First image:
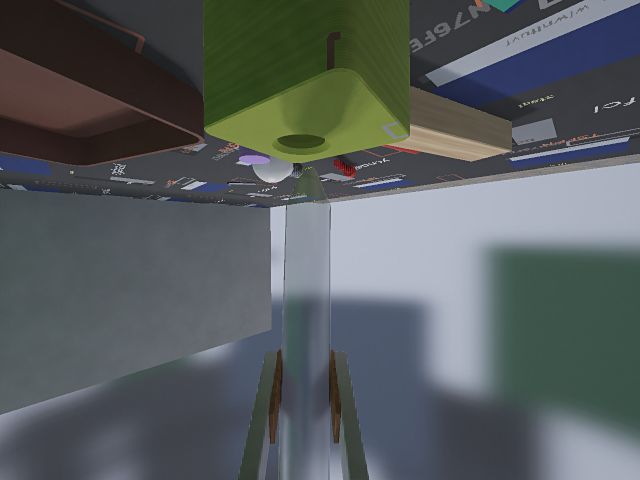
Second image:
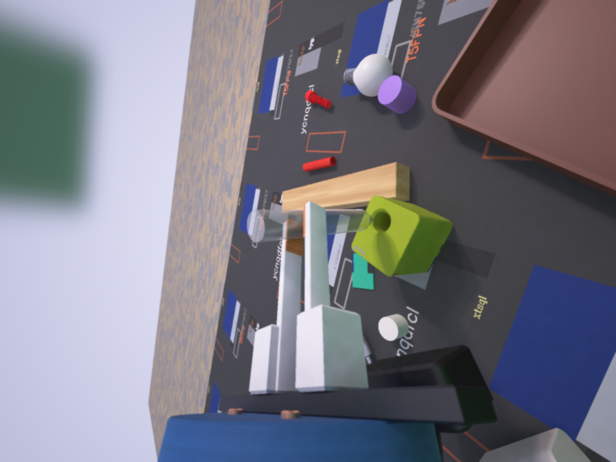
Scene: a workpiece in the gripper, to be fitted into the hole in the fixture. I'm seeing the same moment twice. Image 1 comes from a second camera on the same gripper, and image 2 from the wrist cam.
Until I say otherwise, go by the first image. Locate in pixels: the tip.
(308, 167)

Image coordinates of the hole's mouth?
(301, 145)

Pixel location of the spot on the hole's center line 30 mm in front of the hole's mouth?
(302, 245)

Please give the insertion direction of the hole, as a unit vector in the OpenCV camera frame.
[-0.01, -1.00, 0.00]

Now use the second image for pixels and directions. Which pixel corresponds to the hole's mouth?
(380, 221)

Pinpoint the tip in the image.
(370, 219)

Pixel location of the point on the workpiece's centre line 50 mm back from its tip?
(318, 222)

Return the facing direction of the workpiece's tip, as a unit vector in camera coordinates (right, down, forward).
[0.72, -0.06, 0.69]

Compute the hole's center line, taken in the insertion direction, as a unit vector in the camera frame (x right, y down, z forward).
[0.78, 0.06, 0.63]

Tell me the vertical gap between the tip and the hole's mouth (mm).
6.0 mm

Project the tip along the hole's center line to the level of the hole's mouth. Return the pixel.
(376, 220)

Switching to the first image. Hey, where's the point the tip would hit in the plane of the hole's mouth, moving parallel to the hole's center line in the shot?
(308, 148)

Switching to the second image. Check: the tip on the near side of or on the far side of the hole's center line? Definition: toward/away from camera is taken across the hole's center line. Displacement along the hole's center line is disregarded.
far side

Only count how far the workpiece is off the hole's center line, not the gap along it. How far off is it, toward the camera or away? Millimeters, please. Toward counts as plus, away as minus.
-3.1 mm

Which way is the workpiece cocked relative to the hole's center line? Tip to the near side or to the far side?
far side

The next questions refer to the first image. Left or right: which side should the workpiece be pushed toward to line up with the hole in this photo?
left

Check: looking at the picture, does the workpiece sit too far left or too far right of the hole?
Too far right
